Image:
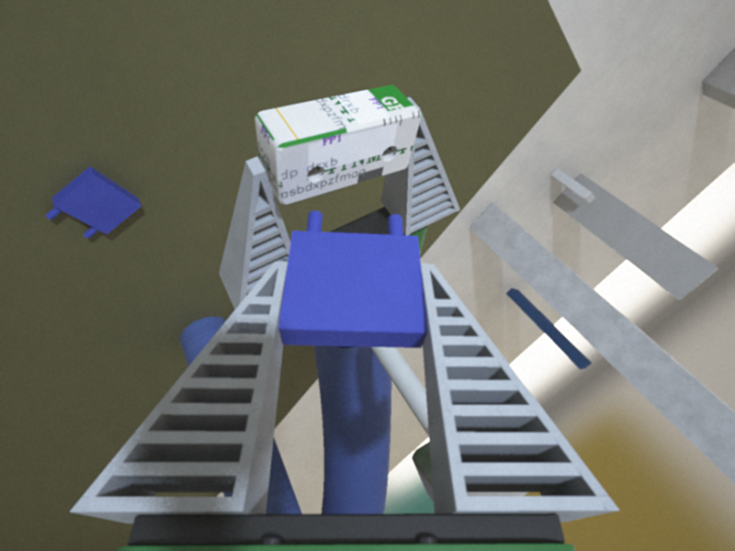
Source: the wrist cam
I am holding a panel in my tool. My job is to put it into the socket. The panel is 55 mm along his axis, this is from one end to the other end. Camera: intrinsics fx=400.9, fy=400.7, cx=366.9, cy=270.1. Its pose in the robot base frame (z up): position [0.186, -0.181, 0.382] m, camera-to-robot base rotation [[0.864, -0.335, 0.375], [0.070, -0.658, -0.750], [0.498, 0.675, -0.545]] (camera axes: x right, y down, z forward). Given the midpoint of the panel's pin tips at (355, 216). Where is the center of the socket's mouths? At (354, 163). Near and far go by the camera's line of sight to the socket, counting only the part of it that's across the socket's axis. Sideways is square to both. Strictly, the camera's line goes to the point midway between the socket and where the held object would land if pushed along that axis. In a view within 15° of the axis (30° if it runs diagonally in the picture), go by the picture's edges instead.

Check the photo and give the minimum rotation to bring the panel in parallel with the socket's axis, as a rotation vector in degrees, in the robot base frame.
[1, 30, 3]
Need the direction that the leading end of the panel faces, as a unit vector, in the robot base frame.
[0.49, 0.08, -0.87]
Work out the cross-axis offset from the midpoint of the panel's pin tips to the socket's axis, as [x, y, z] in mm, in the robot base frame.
[2.5, 18.8, 2.1]
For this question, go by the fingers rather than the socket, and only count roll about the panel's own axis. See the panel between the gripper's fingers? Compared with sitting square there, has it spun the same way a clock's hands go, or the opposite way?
It has spun the same way as a clock's hands, by 2°.
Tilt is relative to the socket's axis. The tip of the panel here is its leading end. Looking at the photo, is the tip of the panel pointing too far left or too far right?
It's pointing too far right.
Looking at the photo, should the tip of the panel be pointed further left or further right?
It should be pointed further left.
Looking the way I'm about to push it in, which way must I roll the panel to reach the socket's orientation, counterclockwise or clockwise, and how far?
Clockwise, 3°.
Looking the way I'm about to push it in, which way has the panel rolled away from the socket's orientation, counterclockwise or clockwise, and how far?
Counterclockwise, 3°.
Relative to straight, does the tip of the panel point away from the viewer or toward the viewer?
away
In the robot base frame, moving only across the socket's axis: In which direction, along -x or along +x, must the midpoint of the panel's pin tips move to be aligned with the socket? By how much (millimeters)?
2.5 mm +x
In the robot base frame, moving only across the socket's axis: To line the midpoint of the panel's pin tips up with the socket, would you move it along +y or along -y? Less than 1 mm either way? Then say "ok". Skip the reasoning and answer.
+y
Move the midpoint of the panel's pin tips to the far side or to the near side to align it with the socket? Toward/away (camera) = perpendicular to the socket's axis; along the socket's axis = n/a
near side
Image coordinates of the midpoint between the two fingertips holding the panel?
(354, 269)
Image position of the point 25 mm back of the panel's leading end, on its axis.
(354, 265)
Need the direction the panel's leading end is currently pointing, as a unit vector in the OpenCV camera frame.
[-0.01, -0.80, 0.59]
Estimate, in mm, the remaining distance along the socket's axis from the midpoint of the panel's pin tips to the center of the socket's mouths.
9.3 mm
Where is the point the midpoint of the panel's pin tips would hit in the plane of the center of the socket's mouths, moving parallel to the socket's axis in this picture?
(344, 201)
